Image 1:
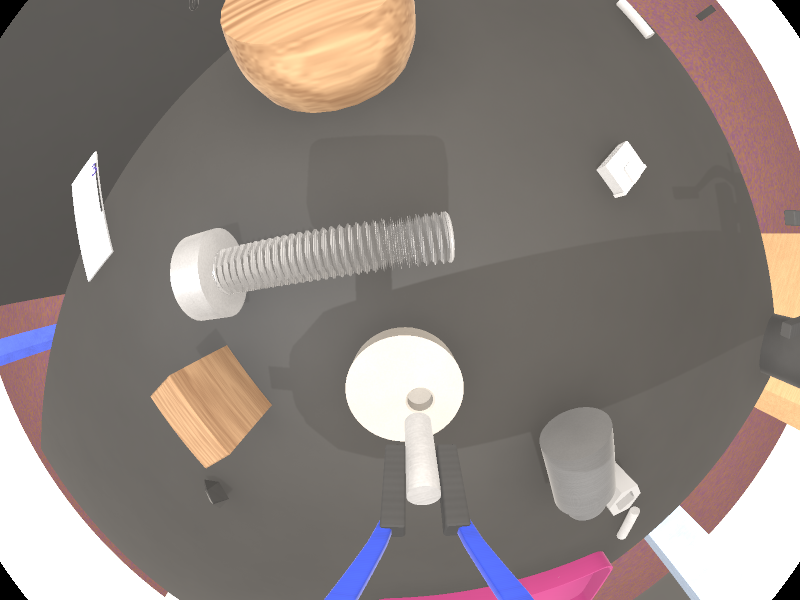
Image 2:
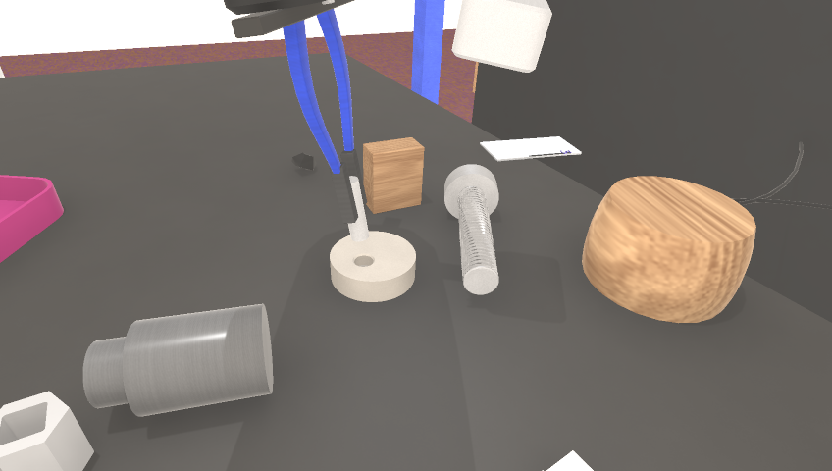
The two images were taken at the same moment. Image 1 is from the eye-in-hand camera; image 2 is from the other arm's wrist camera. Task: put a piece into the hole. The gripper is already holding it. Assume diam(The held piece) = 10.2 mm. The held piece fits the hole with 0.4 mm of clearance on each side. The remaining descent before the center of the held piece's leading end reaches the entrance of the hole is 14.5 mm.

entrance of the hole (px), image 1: (420, 400)
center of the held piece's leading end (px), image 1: (417, 422)
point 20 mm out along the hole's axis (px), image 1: (423, 425)
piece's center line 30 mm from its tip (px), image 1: (422, 483)
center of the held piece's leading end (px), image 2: (360, 236)
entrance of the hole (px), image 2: (363, 260)
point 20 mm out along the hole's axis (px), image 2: (363, 230)
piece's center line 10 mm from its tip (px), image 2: (357, 221)
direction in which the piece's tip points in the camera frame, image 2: [0.11, 0.84, 0.53]
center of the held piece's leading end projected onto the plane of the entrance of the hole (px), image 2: (360, 257)
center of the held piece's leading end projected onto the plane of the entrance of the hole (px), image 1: (416, 405)
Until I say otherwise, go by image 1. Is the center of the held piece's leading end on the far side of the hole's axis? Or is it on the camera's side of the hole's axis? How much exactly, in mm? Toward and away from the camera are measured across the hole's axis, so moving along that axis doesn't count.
far side, 2.0 mm
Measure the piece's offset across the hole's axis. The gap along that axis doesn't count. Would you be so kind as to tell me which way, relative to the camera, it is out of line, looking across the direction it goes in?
Away from the camera
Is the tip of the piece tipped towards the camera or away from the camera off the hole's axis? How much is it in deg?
towards, 9 degrees
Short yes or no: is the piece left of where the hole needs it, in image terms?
Yes
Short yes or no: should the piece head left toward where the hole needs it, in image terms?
No
